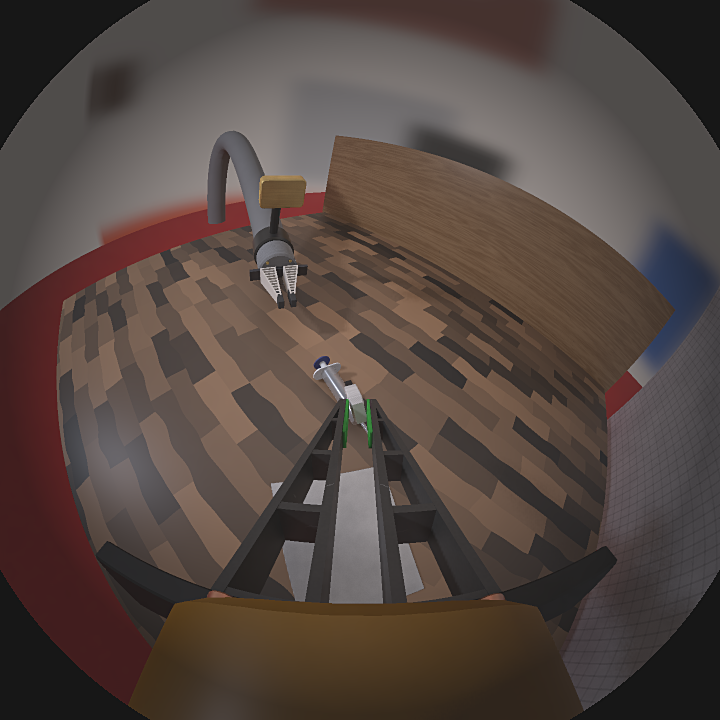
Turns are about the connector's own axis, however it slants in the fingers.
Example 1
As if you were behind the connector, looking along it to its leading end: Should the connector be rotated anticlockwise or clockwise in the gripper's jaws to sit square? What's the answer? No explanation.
clockwise
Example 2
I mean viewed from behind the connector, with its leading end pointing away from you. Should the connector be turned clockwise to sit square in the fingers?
yes
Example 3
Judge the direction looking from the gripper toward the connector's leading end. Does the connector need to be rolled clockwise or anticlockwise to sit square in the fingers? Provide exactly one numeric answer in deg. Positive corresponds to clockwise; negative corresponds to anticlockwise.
14
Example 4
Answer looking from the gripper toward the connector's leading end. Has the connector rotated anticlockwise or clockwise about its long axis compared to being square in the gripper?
anticlockwise
